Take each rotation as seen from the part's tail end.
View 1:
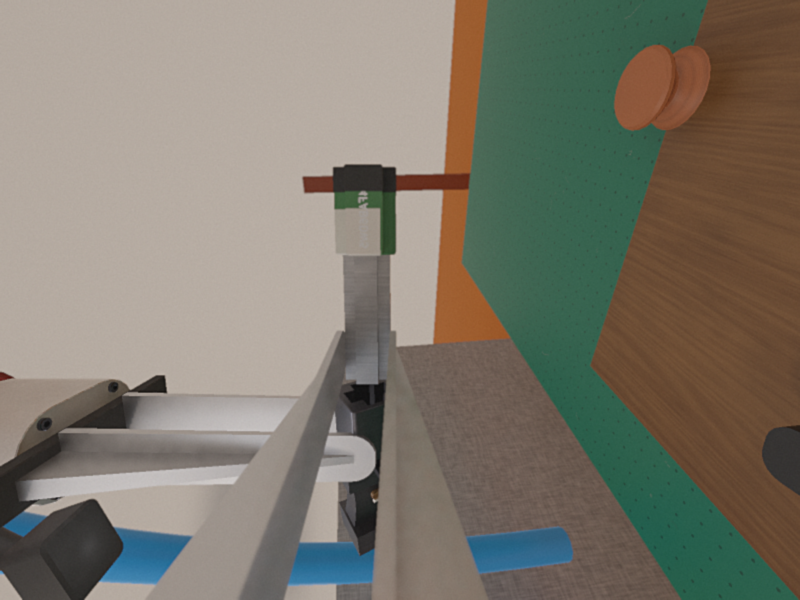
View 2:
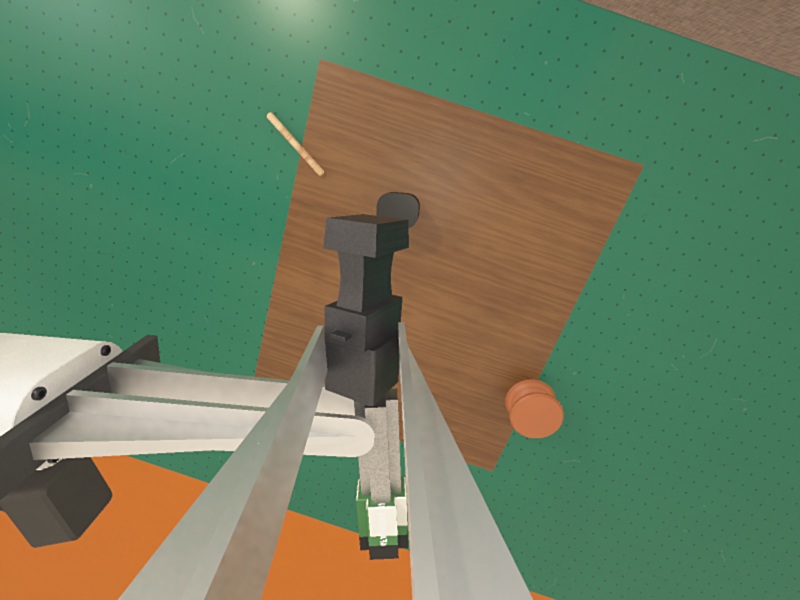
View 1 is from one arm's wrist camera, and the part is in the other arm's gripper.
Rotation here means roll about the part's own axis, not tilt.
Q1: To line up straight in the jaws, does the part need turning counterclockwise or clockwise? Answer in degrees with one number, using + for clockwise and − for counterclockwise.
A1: -29

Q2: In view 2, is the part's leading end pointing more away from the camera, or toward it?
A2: away
